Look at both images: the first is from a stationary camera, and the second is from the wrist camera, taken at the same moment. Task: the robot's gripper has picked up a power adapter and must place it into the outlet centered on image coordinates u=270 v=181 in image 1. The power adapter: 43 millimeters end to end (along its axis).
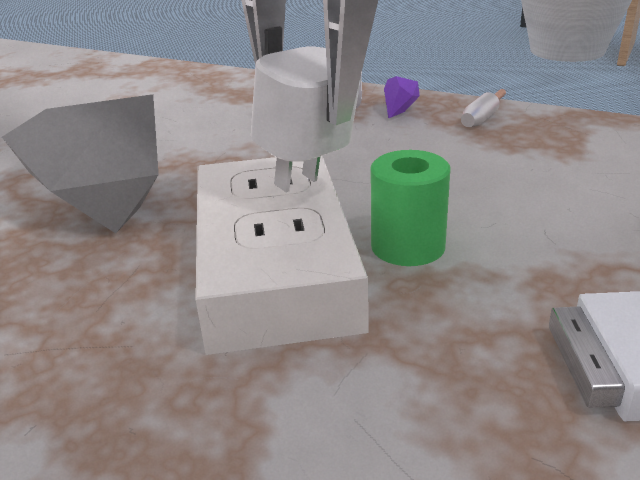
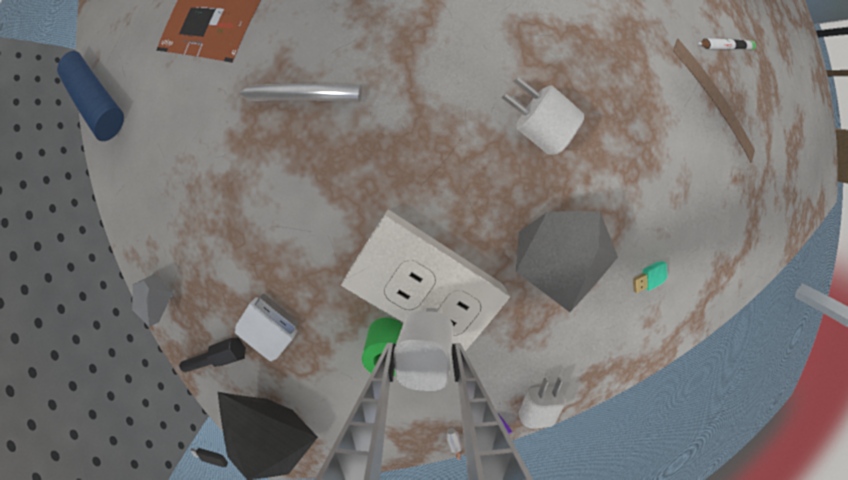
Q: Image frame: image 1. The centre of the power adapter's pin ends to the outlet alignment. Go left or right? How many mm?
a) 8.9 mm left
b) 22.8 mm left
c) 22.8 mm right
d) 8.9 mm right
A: a

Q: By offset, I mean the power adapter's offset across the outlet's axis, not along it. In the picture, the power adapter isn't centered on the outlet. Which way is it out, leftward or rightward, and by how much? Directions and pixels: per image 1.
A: Rightward, 8.9 mm

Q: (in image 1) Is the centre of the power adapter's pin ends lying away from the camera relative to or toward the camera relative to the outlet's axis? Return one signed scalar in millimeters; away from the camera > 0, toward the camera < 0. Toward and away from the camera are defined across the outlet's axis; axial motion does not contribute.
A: -11.5

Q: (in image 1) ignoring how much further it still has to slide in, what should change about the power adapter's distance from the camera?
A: make it farther

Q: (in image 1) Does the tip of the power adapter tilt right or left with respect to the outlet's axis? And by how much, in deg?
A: 9° left

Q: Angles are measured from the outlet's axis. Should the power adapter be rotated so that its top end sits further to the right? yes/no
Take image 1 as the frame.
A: no

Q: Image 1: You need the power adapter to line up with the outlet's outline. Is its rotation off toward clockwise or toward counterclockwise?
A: It's off toward counterclockwise.

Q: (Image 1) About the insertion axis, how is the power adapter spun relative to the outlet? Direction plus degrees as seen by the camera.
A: CCW 34°

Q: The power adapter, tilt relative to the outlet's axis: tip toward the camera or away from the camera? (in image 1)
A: Away
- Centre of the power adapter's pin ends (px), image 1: [295, 183]
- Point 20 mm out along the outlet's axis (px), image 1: [265, 130]
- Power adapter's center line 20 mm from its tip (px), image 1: [301, 131]
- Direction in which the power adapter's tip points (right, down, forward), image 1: [-0.12, 0.80, 0.59]
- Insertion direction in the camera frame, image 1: [0.05, 0.85, 0.53]
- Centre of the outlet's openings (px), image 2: [456, 313]
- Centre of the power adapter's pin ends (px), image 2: [432, 318]
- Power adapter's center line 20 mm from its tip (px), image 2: [427, 339]
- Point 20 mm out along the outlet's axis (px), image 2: [461, 331]
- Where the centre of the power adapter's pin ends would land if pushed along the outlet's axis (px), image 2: [431, 314]
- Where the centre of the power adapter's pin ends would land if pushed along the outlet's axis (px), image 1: [296, 194]

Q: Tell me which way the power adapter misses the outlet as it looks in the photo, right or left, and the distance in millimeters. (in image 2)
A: Left, 14.3 millimeters
